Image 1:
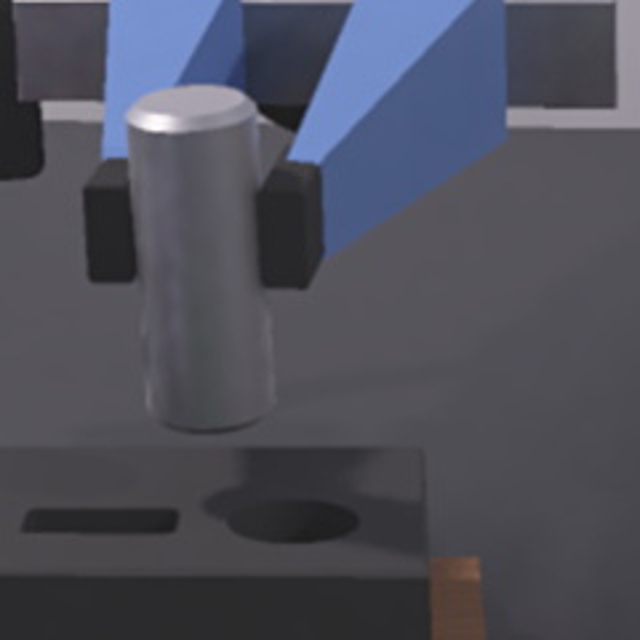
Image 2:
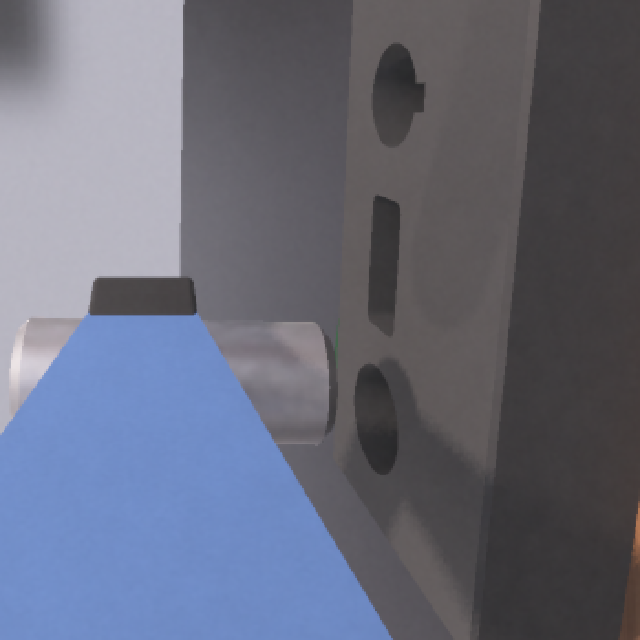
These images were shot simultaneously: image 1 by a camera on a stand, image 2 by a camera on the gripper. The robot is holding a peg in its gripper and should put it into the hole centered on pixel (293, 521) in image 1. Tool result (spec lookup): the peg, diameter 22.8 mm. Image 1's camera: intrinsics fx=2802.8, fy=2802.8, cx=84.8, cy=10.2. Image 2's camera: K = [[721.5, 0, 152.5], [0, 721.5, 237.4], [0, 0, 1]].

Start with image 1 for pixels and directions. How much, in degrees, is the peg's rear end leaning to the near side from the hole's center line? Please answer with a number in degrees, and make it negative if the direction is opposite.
5
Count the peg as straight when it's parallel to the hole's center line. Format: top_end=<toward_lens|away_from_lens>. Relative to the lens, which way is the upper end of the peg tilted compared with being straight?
top_end=toward_lens
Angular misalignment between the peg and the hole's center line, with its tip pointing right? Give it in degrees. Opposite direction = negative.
2
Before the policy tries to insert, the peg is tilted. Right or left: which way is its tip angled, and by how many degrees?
Right, 2 degrees
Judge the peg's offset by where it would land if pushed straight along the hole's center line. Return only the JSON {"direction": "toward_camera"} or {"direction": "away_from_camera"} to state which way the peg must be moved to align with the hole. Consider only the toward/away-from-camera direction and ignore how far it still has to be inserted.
{"direction": "toward_camera"}
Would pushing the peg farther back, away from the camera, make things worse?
Yes
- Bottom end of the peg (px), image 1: (212,413)
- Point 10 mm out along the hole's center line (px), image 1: (292,466)
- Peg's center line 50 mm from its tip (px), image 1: (193,145)
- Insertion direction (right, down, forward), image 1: [0.03, 0.99, 0.16]
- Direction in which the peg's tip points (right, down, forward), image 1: [0.08, 0.97, 0.25]
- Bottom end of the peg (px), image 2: (324,382)
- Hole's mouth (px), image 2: (374,418)
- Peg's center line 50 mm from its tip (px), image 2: (61,378)
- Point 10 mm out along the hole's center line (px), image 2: (328,421)
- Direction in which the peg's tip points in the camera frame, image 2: [1.00, 0.02, 0.01]
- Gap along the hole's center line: 15.6 mm
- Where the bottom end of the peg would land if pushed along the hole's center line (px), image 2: (403,378)
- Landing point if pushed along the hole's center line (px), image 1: (214,497)
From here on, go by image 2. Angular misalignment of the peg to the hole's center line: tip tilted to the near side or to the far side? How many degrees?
Near side, 4°
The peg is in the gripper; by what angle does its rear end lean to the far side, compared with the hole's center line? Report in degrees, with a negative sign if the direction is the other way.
4
